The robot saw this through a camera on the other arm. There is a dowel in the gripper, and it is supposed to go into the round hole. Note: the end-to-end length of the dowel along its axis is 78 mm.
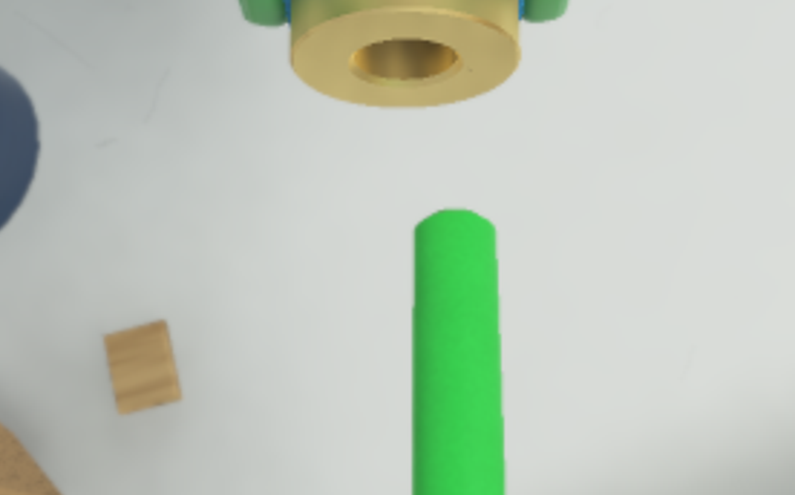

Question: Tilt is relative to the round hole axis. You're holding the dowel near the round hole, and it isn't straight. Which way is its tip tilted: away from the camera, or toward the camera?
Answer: away
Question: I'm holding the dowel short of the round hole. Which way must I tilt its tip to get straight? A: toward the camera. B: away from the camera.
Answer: A
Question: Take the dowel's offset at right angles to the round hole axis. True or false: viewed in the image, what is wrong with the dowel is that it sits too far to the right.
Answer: True
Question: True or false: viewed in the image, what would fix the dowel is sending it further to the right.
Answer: False
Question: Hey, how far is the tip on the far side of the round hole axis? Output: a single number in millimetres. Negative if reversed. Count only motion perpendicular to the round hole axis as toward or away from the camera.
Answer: 3.8
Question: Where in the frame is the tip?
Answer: (454, 224)
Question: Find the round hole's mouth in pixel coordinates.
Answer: (405, 64)
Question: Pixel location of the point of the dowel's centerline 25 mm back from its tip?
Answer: (458, 436)
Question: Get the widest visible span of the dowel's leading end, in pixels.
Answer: 59 px
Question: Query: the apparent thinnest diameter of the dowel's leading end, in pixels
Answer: 32 px
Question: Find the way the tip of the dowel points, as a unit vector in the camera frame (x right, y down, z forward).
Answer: [0.00, -0.89, 0.47]
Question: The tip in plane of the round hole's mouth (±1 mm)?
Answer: No
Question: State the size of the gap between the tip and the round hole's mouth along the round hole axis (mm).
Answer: 17.7 mm
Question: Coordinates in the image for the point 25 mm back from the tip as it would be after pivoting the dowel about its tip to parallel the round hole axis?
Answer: (460, 452)
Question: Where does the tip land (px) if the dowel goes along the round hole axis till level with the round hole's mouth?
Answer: (450, 77)
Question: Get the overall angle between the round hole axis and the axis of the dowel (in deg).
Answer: 15.0 deg
